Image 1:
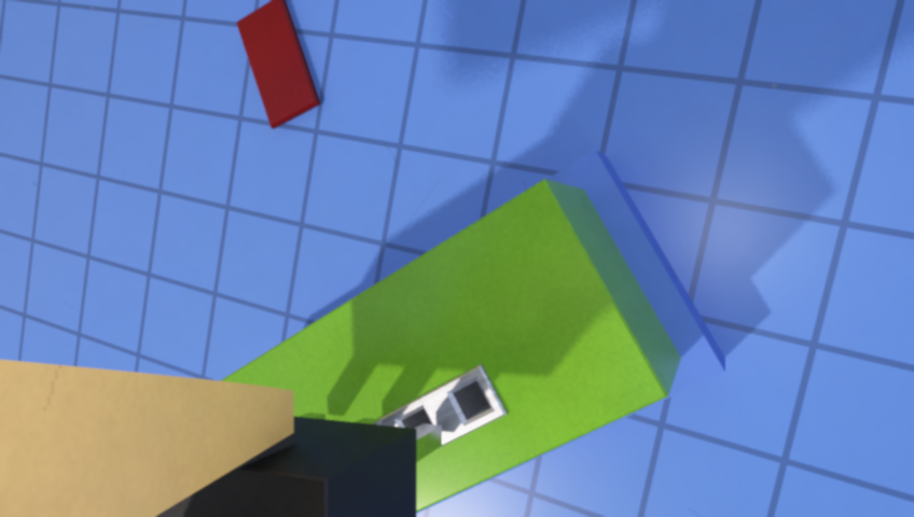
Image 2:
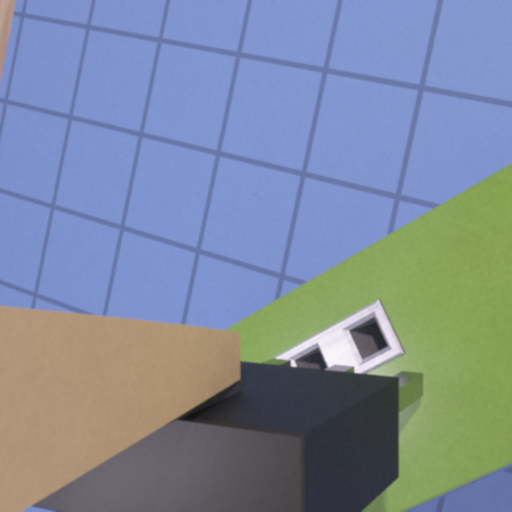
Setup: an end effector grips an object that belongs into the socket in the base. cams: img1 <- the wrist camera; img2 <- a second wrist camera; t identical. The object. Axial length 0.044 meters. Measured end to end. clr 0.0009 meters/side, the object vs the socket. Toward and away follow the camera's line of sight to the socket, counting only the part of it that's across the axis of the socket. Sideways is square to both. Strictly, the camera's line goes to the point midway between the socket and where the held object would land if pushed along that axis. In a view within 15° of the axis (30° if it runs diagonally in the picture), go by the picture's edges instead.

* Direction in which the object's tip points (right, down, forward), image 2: [0.36, 0.00, 0.93]
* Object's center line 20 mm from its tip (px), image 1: (310, 458)
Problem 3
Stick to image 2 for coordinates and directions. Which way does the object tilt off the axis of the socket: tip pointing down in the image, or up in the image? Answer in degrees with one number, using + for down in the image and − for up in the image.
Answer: -2
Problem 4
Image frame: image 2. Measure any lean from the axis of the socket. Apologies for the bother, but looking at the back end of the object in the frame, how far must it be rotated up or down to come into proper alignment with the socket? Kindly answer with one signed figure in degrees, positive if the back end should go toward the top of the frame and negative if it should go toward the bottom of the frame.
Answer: +2°
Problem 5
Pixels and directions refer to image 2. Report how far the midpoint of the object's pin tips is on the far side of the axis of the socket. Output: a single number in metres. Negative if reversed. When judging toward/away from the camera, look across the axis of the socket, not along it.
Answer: -0.0072
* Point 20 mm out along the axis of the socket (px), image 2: (240, 394)
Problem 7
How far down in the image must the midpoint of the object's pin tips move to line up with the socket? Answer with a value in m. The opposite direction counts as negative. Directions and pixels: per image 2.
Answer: -0.0032
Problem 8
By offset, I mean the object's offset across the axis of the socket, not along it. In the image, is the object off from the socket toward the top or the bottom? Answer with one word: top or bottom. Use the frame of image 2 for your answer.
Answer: bottom
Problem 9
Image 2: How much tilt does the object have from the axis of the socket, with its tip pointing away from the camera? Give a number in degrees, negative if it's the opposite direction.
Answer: -1
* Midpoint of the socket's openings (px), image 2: (310, 369)
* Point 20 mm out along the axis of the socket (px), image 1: (362, 464)
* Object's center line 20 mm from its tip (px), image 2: (277, 410)
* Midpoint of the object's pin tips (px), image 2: (344, 376)
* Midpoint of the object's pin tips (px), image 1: (372, 428)
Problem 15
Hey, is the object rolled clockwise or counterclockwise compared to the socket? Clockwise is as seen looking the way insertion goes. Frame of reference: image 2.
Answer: Clockwise
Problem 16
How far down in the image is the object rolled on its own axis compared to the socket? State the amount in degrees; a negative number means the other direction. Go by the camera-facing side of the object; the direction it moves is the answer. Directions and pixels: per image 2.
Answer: 29
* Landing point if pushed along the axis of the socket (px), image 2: (351, 373)
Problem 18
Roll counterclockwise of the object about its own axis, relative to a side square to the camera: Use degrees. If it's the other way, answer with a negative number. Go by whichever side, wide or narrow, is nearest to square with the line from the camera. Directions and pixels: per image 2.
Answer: -29
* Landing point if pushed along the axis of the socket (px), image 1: (379, 424)
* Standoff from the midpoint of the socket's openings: 0.0025 m
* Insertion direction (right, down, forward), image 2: [0.36, 0.04, 0.93]
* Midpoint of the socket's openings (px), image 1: (417, 428)
